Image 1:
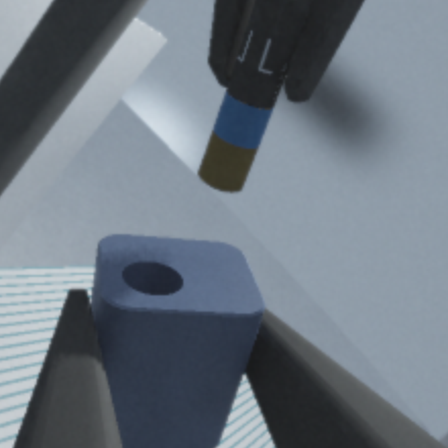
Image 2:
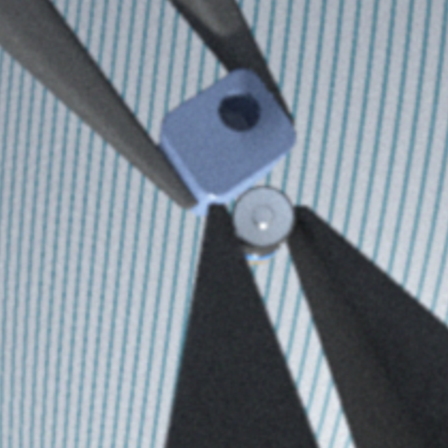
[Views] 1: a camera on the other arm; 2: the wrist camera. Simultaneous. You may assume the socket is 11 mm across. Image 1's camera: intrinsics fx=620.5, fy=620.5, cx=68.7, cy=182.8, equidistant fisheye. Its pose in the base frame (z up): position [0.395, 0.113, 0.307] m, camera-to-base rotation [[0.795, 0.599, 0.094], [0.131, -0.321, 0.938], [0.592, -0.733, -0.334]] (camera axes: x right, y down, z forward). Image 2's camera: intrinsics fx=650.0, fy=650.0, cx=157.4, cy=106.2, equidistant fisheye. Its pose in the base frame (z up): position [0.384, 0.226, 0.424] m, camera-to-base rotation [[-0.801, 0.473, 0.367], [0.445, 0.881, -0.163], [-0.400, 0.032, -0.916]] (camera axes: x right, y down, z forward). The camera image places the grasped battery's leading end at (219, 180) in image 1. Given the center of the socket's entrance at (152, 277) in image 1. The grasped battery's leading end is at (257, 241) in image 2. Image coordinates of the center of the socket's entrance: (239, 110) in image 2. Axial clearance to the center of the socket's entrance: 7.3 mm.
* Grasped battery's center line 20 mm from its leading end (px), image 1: (250, 97)
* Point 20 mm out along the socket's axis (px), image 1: (171, 173)
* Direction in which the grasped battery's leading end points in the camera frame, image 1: [-0.21, 0.84, 0.49]
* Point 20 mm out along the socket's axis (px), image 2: (252, 85)
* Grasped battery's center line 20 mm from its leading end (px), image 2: (259, 231)
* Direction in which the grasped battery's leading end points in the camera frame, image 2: [0.13, 0.29, 0.95]
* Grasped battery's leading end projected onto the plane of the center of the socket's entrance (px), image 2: (252, 243)
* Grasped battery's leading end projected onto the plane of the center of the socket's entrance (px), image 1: (213, 211)
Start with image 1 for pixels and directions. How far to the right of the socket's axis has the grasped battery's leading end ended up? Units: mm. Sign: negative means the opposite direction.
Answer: 9
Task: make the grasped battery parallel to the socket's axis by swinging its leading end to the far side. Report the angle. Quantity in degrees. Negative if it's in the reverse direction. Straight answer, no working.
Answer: -3.4
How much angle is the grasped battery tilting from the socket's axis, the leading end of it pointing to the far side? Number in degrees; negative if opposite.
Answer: 3.4
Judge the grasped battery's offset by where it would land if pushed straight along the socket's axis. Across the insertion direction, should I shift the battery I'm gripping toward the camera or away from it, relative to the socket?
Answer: I should shift it toward the camera.
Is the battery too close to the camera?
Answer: No.
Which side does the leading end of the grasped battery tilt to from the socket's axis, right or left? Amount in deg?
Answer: 8.3 degrees left
